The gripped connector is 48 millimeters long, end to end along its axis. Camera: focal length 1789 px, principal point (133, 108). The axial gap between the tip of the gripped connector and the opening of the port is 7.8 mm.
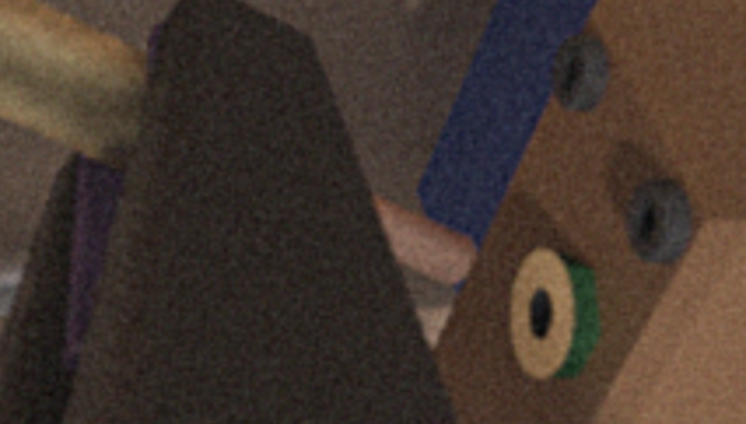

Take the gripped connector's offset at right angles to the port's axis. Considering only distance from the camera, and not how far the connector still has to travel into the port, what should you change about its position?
Move it farther from the camera
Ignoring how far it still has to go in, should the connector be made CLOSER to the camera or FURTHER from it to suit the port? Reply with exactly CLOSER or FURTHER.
FURTHER
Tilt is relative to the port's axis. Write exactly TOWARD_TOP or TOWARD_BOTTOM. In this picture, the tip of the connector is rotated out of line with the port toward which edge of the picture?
TOWARD_BOTTOM
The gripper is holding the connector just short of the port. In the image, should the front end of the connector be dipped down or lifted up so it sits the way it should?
up
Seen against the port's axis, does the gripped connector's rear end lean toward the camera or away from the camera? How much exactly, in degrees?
4° toward
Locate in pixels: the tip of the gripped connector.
(464, 263)
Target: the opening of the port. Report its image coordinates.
(541, 313)
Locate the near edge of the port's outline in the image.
(553, 314)
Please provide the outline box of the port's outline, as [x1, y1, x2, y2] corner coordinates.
[528, 287, 553, 340]
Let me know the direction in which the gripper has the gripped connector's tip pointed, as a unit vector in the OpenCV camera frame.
[0.87, 0.40, 0.28]
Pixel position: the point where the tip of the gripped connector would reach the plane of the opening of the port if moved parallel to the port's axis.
(555, 269)
